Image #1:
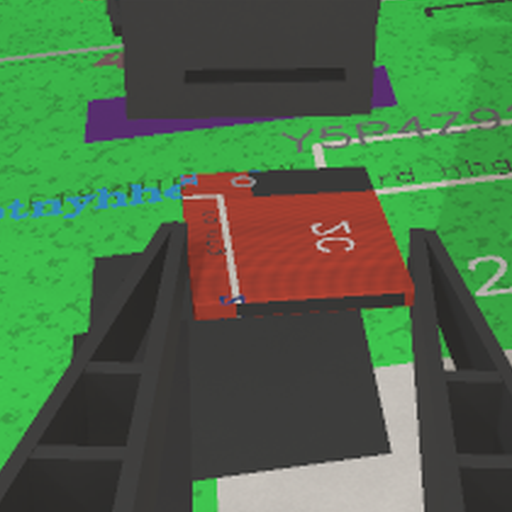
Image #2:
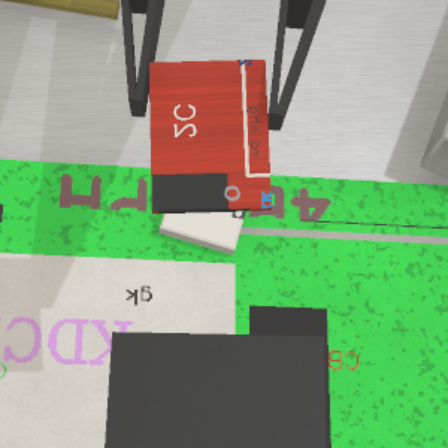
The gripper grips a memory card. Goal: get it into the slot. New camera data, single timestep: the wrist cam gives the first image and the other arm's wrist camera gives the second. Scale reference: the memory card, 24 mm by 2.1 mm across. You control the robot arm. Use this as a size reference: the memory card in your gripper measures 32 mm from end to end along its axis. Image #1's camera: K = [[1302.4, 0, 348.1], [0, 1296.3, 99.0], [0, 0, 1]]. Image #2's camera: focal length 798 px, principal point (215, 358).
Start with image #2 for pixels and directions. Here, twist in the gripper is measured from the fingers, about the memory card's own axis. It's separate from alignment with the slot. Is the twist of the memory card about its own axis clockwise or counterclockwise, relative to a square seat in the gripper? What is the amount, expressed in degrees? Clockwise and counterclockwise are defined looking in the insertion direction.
counterclockwise, 1.0 degrees
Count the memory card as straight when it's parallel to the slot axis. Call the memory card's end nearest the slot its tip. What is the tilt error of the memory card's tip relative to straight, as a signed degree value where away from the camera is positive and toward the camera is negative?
+9.4°
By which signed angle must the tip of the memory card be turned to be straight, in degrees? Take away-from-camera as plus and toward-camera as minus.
-9.4°
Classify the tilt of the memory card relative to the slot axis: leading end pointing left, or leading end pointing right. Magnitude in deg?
right, 3.1 degrees
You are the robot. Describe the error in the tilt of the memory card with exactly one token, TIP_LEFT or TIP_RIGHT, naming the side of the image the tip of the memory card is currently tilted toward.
TIP_RIGHT
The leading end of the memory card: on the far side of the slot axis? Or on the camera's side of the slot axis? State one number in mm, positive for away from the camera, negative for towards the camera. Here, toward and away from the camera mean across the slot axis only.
-3
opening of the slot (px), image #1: (265, 75)
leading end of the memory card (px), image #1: (273, 176)
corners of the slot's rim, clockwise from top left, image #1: (184, 69), (346, 67), (345, 81), (184, 83)
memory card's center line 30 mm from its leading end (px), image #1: (303, 296)
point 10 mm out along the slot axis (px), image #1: (269, 111)
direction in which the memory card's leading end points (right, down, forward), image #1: [-0.16, -0.38, 0.91]
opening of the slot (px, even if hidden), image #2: (205, 357)
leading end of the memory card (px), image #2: (211, 210)
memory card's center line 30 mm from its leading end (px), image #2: (207, 72)
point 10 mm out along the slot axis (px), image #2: (206, 308)
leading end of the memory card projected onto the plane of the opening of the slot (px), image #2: (208, 352)
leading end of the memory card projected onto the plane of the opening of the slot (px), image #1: (262, 60)
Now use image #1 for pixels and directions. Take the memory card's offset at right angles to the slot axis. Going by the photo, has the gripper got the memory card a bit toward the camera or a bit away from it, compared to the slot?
A bit toward the camera, 3 mm.
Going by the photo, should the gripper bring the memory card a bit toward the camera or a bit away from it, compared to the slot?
A bit away from the camera, 3 mm.
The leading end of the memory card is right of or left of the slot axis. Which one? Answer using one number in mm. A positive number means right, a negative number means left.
0
